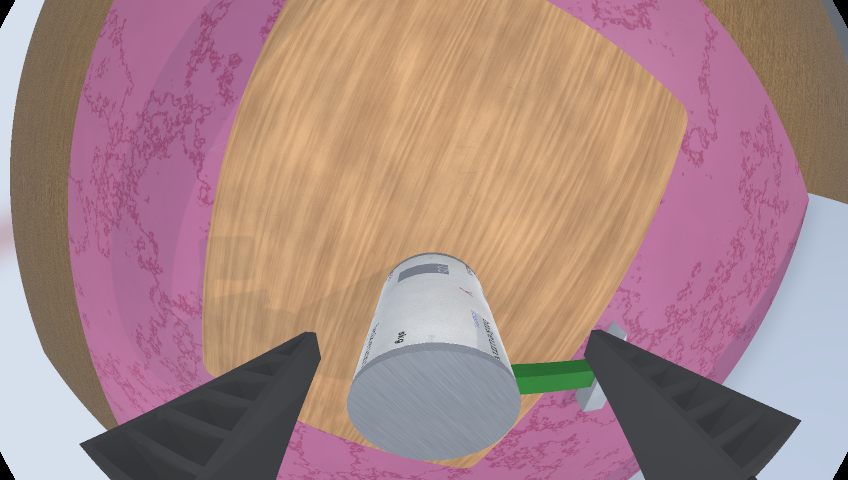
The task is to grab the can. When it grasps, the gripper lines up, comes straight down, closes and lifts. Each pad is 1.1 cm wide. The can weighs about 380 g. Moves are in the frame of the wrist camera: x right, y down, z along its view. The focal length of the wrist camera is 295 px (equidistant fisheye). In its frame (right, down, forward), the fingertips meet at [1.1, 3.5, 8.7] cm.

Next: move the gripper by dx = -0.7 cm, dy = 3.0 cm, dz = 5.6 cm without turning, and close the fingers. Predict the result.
It's held firmly, and lifts cleanly.

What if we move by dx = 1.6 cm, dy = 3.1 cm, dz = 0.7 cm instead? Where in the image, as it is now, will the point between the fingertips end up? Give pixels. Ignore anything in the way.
[496, 418]

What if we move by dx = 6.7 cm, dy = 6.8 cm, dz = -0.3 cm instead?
[601, 474]

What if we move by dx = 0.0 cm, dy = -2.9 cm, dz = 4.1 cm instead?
[448, 253]
